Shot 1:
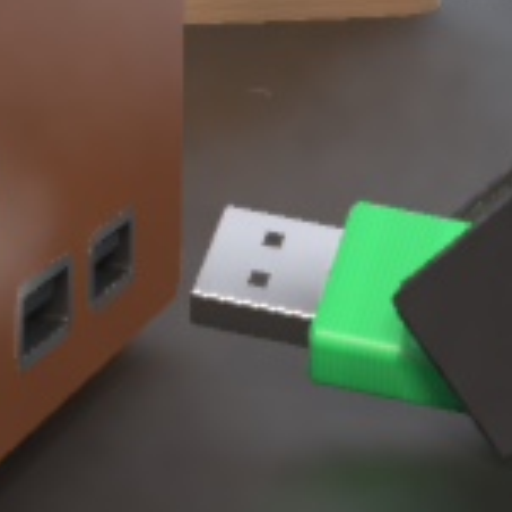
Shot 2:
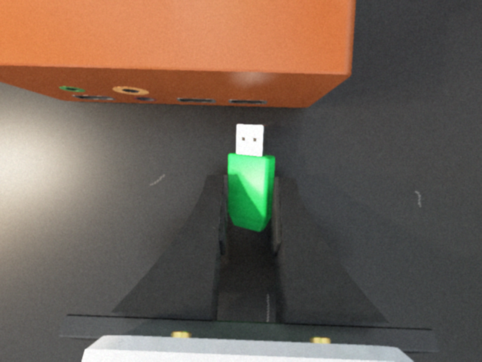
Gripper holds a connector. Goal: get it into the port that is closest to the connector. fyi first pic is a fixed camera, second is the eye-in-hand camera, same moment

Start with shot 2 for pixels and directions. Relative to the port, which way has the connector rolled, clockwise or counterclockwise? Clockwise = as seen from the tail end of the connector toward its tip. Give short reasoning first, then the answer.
Across its tip, its midline runs from x=239, y=124 to x=265, y=125
Matched to the port, that would run from x=237, y=124 to x=267, y=124
So it's rolled about 32° counterclockwise
So: counterclockwise
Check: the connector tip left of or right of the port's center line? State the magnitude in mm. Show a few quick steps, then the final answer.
Tip at x=252, y=124, port at x=247, y=101
Gap along the axis ≈ 8.7 mm
Pushed straight in, it lands at x=253, y=102
Its miss has a component of 5.4 px right
Scale that way ≈ 2.54 px/mm
Offset = 5.4 / 2.54 = 2.1 mm
So: 2.1 mm right
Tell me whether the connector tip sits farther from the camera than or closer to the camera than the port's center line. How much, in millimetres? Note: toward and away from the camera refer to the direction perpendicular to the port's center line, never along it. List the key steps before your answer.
Shot 2: tip at x=252, y=124, port at x=247, y=101
Shot 1: tip at x=207, y=263, port at x=111, y=258
Let g be the gap along the axis, d the offset away from shot 2's camera, and s the offset to the right in shot 2
s ≈ 2.1 mm
In shot 2 it looks 8.6 mm out along the axis: 0.98 g + 0.18 d = 8.6
In shot 1 it looks -0.2 mm across the axis (down is positive): 0.97 d - 0.26 s = -0.2
Solving: g = 8.7 mm, d = 0.4 mm
So: 0.4 mm farther
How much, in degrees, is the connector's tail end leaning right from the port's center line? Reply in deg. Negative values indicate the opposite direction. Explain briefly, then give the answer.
Tip at x=252, y=124
30 mm back along its center line: x=249, y=197
If it were straight, that would be at x=249, y=199
The difference has a component of 0.1 px left
At about 2.42 px/mm, that's 0.1 / 2.42 = 0.0 mm
Its tail end leans asin(0.0 / 30) = 0° that way
So: 0
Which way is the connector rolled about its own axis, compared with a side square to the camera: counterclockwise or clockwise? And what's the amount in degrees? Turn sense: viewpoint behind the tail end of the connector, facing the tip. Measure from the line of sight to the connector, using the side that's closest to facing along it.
30 deg counterclockwise
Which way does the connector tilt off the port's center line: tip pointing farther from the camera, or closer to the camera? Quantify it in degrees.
7 deg closer
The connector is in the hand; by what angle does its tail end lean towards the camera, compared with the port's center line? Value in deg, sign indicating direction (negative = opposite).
-7
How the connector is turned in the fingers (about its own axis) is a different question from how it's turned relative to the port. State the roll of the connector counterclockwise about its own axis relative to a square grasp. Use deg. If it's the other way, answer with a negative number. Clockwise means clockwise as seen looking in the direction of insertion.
32
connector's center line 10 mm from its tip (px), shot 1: x=310, y=284
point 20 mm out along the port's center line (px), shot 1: x=321, y=275
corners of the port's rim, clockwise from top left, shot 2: x=231, y=100, x=264, y=101, x=263, y=103, x=231, y=102
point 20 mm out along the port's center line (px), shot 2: x=246, y=153
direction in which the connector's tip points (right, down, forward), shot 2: [0.03, -0.98, -0.22]
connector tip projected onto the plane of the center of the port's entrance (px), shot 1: x=118, y=257
